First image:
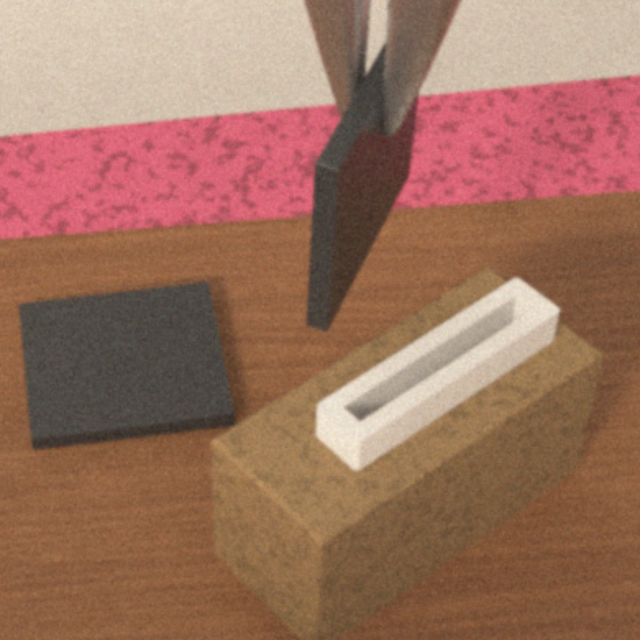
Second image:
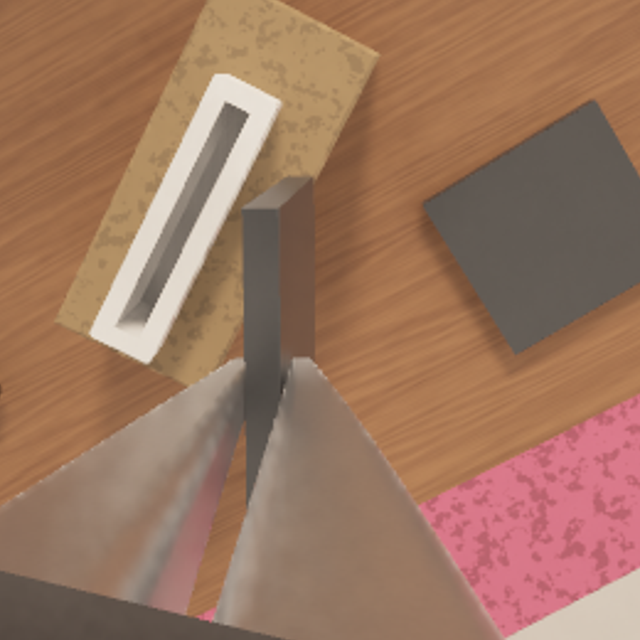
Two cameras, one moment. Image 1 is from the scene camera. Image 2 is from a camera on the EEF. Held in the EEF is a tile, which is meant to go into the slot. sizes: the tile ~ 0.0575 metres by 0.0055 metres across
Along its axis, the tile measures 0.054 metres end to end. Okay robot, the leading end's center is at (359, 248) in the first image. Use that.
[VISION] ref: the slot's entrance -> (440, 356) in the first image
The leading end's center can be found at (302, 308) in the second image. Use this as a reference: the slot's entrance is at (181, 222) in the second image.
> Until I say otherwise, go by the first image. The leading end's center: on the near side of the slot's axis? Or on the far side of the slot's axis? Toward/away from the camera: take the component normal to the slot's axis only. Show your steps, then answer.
The first image: leading end at (359, 248), slot at (440, 356)
The second image: leading end at (302, 308), slot at (181, 222)
Let g be the gap along the axis, d the offset away from the first image's camera, and s the offset to the right in the first image
s ≈ -22.2 mm
In the first image it looks 24.4 mm out along the axis: 0.68 g + 0.73 d + 0.03 s = 24.4
In the second image it looks 30.8 mm across the axis (down is positive): 0.91 d - 0.41 s = 30.8
Solving: g = 11.3 mm, d = 23.8 mm
Answer: Far side
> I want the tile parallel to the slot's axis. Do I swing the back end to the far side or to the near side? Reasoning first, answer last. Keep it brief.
If it were straight, the tile would be seen about 47° from end-on
It's seen about 43° from end-on
Its back end leans 47 - 43 = 4° to the near side, so its leading end points to the far side
Answer: Far side
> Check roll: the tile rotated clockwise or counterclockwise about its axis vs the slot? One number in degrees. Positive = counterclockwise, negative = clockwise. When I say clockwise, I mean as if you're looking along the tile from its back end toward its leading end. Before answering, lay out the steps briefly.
Across its leading end, its midline runs from (349, 245) to (369, 251)
Matched to the slot, that would run from (352, 242) to (366, 255)
So it's rolled about 27° counterclockwise
Answer: 27
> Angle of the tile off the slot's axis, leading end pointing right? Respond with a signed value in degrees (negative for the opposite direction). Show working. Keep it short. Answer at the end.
Leading end at (359, 248)
50 mm back along its center line: (373, 95)
If it were straight, that would be at (369, 87)
The difference has a component of 4.3 px right
At about 4.45 px/mm, that's 4.3 / 4.45 = 1.0 mm
Its back end leans asin(1.0 / 50) = 1° that way, so its leading end points left
Answer: -1
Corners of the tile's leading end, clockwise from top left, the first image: (389, 170), (409, 176), (327, 332), (305, 326)
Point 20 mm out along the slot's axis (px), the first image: (447, 298)
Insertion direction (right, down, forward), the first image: [0.04, 0.63, 0.77]
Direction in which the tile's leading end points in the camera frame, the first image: [0.03, 0.59, 0.81]
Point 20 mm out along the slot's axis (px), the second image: (159, 241)
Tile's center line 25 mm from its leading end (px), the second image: (287, 342)
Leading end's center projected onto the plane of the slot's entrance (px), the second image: (306, 294)
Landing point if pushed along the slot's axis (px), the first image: (357, 281)
